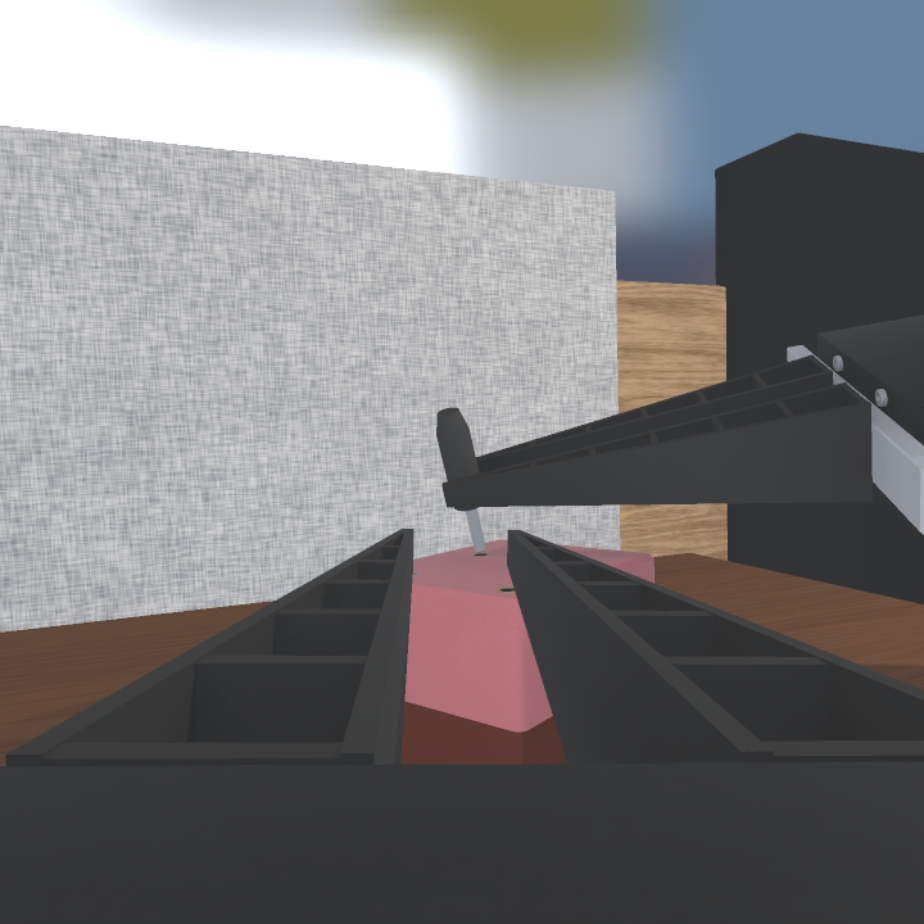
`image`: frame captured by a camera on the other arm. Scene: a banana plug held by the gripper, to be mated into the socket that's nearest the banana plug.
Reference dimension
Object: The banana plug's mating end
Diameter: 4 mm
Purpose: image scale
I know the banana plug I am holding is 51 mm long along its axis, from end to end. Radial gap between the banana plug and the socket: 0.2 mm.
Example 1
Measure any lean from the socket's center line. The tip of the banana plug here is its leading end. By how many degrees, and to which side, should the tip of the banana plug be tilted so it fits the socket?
10° to the left

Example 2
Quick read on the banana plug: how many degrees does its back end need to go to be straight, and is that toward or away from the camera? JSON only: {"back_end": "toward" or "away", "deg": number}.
{"back_end": "away", "deg": 19}

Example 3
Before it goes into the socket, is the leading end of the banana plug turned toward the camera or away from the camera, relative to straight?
away

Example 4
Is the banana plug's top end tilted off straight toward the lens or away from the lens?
Toward the lens, 19 degrees.
